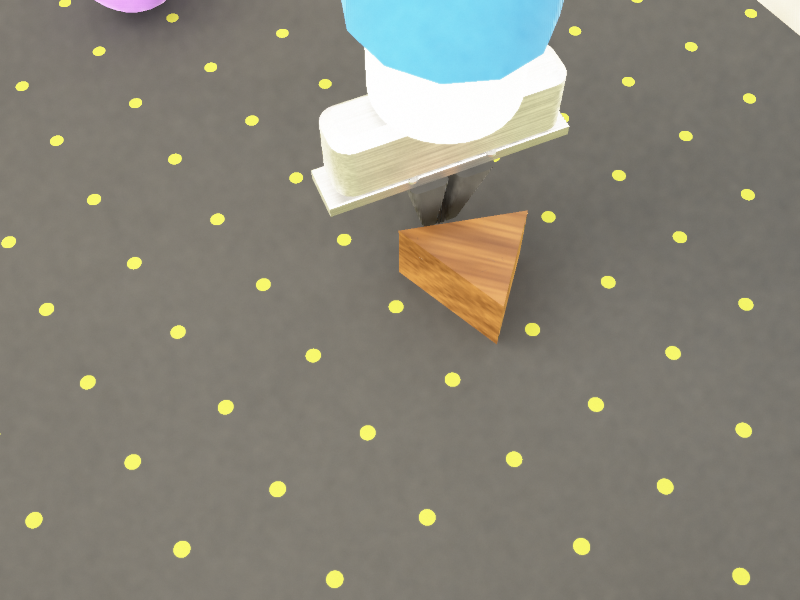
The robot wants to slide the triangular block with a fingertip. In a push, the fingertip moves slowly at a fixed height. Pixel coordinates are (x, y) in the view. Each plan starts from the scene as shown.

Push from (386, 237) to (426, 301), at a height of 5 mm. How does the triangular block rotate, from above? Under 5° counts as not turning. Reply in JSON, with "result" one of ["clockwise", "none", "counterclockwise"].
{"result": "counterclockwise"}

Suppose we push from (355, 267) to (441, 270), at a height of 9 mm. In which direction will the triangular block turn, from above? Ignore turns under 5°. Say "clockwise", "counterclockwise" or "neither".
clockwise

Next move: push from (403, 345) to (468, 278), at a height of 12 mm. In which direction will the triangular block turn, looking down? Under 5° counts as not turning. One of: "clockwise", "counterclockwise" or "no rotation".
no rotation

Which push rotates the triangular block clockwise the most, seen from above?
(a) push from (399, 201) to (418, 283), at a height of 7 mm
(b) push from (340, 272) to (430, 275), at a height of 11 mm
(b)
